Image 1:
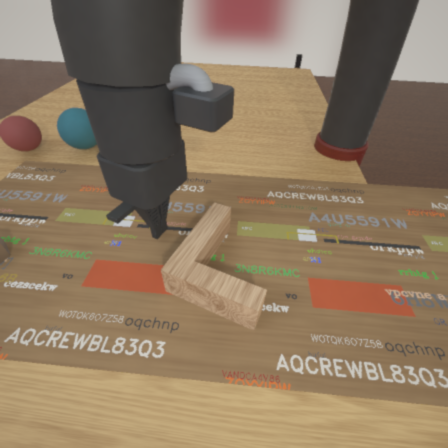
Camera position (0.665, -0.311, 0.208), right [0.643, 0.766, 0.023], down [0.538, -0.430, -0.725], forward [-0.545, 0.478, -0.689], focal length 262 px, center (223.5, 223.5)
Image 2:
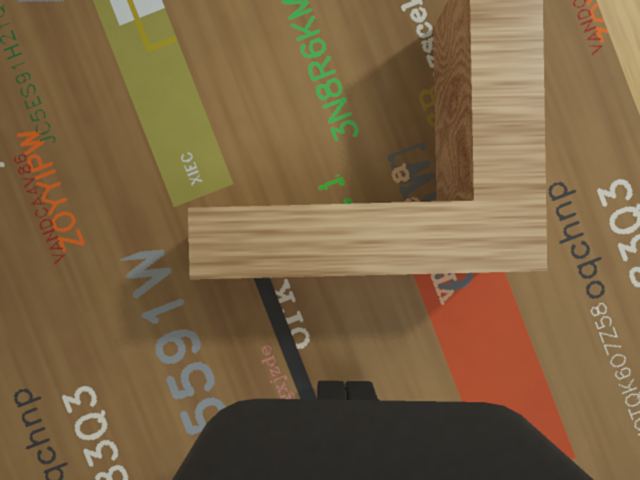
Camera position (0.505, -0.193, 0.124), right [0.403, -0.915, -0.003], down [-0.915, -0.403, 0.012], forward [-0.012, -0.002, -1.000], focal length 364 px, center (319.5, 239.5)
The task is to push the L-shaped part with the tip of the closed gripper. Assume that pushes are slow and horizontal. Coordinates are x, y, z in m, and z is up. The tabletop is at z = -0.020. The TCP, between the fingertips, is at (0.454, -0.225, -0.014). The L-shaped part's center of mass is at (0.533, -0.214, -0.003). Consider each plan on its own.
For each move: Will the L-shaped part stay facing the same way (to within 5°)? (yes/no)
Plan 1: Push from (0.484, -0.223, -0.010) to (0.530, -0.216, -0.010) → yes
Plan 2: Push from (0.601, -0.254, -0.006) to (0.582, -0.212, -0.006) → no
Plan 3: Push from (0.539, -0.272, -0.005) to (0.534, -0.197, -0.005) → yes
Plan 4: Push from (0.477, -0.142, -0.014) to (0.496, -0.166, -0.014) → yes
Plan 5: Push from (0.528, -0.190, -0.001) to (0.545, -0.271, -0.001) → yes
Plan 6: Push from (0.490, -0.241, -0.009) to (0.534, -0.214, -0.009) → yes
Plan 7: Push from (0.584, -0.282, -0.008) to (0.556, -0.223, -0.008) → no
